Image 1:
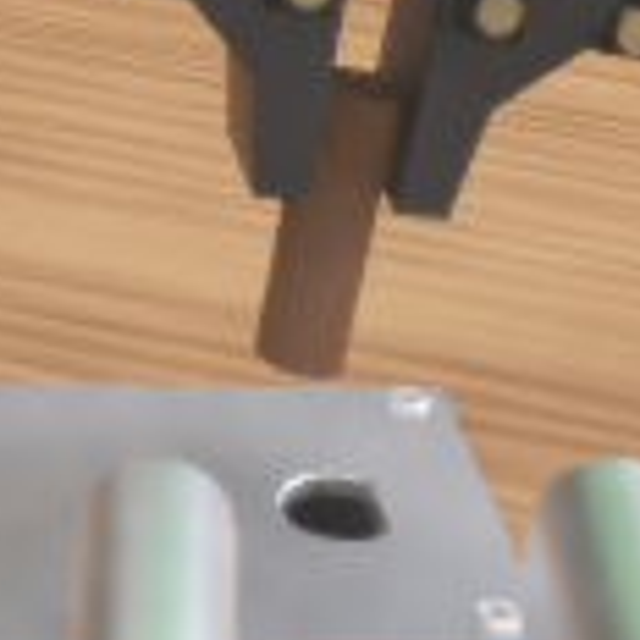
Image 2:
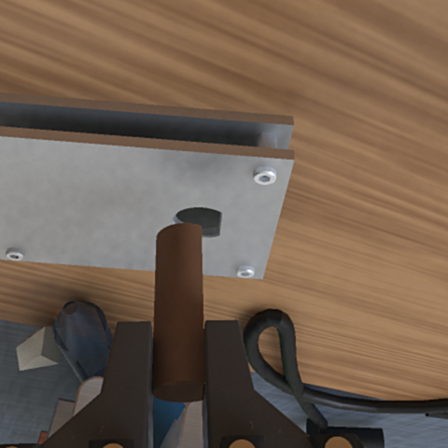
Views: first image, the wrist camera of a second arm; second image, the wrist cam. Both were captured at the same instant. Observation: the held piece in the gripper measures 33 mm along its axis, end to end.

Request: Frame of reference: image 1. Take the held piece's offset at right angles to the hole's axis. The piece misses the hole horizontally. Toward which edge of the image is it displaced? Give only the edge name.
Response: left

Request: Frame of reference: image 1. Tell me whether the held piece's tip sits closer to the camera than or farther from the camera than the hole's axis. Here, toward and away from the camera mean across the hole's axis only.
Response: Farther

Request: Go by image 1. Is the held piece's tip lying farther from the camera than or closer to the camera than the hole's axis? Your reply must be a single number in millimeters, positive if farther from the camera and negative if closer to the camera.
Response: 12.8

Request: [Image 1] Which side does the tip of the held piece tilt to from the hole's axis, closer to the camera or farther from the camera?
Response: Closer

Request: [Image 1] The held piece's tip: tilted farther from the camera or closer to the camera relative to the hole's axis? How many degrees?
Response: Closer, 3°

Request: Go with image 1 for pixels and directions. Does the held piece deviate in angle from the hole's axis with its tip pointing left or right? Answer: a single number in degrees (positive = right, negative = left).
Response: -5

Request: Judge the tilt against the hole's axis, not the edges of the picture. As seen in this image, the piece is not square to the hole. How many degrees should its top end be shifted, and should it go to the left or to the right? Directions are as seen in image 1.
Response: 5 degrees, to the left
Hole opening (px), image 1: [340, 506]
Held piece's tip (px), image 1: [304, 357]
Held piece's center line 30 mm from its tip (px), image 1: [356, 109]
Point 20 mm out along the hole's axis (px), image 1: [361, 351]
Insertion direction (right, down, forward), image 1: [-0.08, 0.82, 0.56]
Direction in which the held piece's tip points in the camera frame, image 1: [-0.17, 0.84, 0.51]
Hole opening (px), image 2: [201, 223]
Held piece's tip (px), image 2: [184, 237]
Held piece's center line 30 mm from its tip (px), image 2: [185, 377]
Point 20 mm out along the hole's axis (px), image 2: [195, 299]
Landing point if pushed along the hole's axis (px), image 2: [189, 191]
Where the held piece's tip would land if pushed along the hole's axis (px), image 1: [294, 445]

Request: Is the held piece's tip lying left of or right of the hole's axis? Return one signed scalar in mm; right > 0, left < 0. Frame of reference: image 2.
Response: -3.6

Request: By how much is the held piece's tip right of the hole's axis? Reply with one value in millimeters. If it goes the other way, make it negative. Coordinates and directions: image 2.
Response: -3.6
